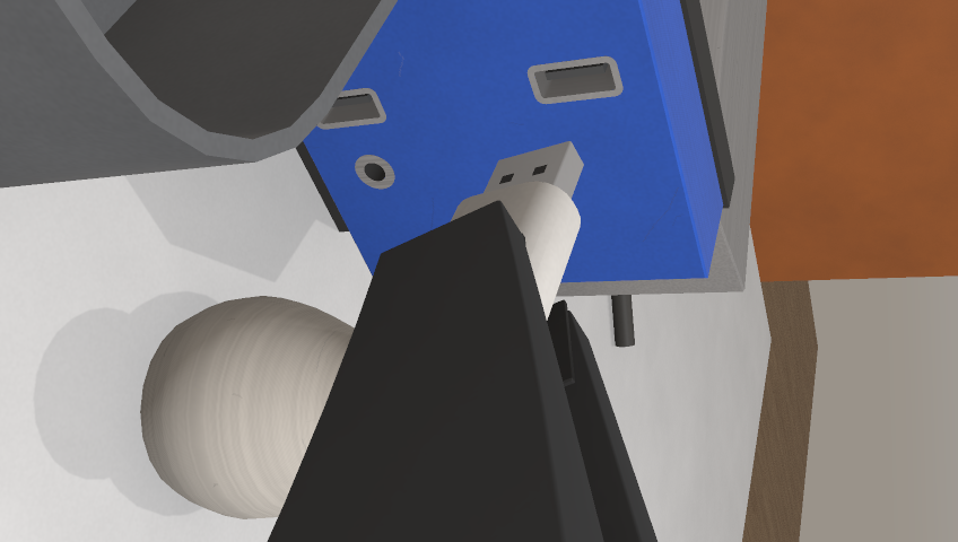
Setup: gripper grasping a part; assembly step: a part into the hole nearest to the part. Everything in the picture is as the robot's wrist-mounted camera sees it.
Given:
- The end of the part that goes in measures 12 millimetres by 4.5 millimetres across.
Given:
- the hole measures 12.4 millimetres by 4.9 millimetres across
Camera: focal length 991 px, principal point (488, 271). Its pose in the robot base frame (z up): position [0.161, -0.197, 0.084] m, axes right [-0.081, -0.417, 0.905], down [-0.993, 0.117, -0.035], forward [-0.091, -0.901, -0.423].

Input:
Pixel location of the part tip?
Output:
(540, 162)
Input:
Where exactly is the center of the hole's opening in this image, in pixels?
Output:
(574, 80)
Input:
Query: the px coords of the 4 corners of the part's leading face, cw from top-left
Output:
(498, 159), (571, 139), (585, 164), (512, 183)
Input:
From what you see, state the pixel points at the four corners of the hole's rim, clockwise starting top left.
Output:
(533, 71), (609, 62), (616, 89), (542, 98)
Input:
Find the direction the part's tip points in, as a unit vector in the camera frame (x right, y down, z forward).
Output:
[0.29, -0.68, 0.68]
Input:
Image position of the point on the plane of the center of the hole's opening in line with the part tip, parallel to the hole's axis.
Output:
(575, 81)
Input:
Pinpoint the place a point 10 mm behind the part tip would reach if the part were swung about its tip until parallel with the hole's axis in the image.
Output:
(521, 206)
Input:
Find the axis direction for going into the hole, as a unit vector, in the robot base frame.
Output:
[0.58, -0.81, 0.00]
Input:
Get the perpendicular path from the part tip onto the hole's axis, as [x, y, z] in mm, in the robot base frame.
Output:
[0.1, 0.1, -0.1]
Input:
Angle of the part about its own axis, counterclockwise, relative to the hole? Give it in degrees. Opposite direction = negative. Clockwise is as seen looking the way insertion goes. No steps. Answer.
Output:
11
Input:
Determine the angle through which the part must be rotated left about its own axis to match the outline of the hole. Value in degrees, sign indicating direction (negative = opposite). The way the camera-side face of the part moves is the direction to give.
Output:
-11
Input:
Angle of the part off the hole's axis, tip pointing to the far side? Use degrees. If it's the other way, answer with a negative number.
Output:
0
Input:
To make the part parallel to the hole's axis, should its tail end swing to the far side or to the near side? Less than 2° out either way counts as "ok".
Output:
ok
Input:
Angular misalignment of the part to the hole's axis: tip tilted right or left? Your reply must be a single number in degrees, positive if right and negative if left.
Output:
0
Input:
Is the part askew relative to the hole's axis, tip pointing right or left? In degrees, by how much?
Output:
0°
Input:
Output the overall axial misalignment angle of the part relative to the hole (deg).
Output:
0
